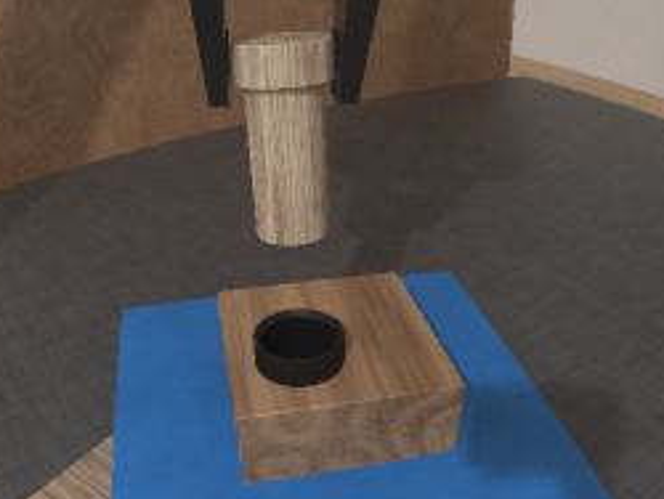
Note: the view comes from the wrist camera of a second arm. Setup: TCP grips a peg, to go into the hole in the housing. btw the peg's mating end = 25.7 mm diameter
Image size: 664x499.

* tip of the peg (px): (293, 229)
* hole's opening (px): (298, 333)
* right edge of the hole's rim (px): (336, 332)
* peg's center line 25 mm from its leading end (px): (288, 162)
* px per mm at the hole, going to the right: 2.7
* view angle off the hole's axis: 55°
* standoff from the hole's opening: 37.5 mm
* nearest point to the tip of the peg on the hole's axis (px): (295, 242)
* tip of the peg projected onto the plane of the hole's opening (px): (296, 318)

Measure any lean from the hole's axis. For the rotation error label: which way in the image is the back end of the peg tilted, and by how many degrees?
Left, 2°

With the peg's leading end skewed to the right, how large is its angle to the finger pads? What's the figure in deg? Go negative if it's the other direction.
3

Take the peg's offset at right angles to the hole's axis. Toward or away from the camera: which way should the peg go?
Toward the camera

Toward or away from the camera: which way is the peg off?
Away from the camera
